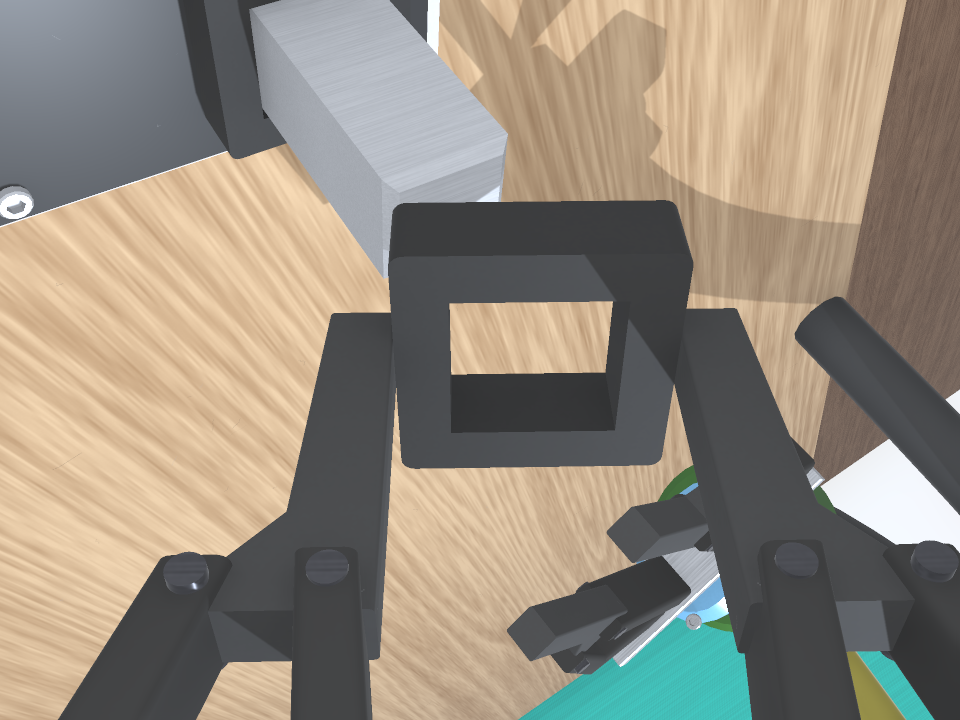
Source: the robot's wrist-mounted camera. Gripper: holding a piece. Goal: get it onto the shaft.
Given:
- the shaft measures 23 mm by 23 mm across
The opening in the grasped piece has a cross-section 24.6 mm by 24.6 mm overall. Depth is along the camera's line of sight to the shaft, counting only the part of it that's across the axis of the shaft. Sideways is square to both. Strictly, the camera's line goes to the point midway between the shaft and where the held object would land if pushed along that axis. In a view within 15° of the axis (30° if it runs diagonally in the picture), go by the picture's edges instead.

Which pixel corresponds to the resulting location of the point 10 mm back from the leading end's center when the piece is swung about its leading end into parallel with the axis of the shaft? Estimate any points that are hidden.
(567, 359)

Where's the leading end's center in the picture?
(530, 313)

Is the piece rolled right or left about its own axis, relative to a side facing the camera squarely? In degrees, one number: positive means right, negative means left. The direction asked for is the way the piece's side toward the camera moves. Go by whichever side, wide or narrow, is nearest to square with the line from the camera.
+6

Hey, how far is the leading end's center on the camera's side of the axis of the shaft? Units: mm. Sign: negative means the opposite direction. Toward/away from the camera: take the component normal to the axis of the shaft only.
+2.2

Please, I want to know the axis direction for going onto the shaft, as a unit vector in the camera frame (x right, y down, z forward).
[-0.52, -0.70, 0.49]

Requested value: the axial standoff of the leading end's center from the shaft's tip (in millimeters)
25.3 mm

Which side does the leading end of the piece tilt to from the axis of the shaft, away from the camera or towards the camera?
away

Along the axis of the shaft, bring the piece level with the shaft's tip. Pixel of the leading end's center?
(447, 207)

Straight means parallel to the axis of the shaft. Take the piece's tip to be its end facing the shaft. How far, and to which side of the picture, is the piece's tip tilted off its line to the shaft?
20° to the right

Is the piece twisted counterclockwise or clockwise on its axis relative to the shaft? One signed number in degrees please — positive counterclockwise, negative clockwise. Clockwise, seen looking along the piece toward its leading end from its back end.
0

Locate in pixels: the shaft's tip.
(449, 216)

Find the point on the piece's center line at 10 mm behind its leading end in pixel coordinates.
(534, 356)
